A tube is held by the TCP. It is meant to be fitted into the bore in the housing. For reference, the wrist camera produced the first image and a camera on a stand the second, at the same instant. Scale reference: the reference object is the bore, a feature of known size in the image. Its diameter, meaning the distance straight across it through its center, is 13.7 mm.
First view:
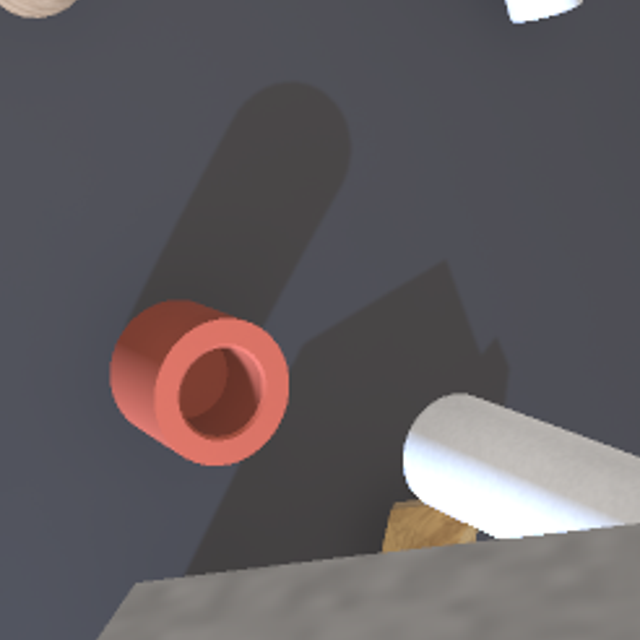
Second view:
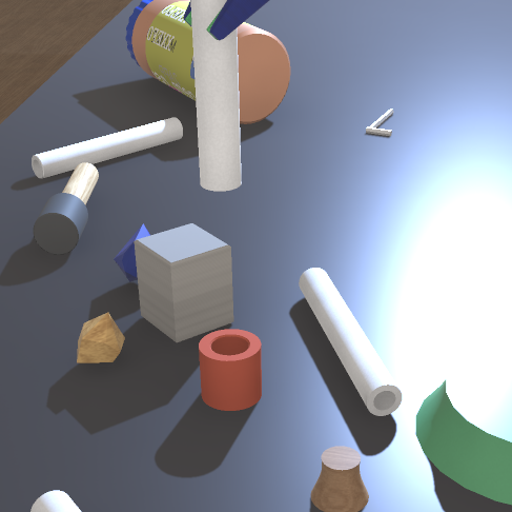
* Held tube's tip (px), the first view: [453, 451]
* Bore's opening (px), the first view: [223, 392]
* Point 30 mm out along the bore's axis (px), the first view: [309, 435]
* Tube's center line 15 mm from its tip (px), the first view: [529, 483]
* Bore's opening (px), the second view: [229, 344]
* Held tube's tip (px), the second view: [221, 183]
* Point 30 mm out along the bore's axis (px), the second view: [226, 269]
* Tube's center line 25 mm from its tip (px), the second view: [217, 106]
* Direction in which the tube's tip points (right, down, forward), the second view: [0.01, 0.84, 0.54]
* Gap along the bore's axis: 0.0636 m
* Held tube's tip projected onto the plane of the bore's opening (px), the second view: [227, 352]
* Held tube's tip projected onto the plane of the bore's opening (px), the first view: [232, 356]
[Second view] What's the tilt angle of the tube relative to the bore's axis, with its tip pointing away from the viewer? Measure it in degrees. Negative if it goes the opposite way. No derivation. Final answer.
0
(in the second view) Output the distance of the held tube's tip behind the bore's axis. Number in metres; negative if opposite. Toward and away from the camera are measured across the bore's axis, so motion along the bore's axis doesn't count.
-0.0056
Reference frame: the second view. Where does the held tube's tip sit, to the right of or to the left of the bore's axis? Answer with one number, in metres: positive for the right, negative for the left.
-0.0008
